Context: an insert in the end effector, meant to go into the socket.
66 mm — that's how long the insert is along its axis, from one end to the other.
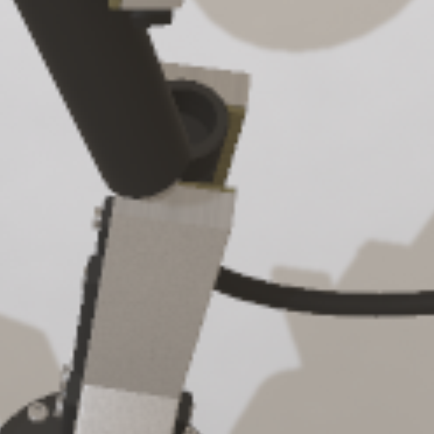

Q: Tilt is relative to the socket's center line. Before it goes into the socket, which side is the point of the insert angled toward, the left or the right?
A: It's angled toward the right.
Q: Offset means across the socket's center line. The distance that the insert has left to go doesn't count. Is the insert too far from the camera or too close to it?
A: Too close to the camera, by 12.6 mm.
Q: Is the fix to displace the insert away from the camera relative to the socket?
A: Yes
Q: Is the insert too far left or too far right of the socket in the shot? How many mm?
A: Left, 1.8 mm
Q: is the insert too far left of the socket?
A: yes
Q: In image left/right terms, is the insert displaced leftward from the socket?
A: Yes
